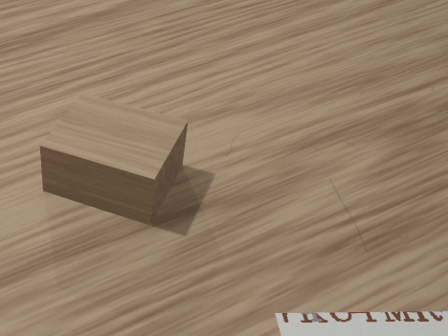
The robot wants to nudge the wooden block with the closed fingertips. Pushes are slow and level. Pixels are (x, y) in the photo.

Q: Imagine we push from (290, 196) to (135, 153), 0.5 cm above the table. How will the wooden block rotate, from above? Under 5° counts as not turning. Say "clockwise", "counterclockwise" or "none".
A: counterclockwise
